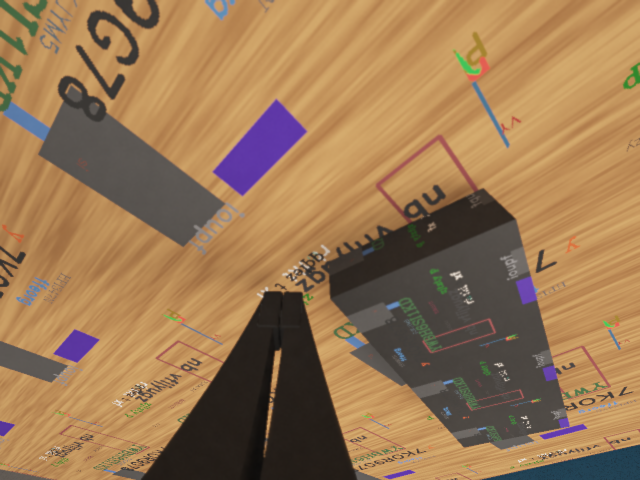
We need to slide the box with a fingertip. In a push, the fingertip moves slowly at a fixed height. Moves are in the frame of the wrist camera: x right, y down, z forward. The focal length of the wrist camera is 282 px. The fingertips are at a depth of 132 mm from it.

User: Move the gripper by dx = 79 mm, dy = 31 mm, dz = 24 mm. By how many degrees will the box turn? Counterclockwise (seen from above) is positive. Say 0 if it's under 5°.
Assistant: -17

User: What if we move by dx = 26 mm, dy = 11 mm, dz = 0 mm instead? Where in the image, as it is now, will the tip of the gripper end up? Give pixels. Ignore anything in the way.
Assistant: (339, 327)

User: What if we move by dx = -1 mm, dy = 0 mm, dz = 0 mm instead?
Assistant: (281, 303)

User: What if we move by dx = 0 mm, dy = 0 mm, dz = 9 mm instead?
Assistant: (286, 299)

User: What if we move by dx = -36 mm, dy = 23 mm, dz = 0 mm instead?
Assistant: (206, 352)

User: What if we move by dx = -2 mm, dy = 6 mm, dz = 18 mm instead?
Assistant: (283, 307)
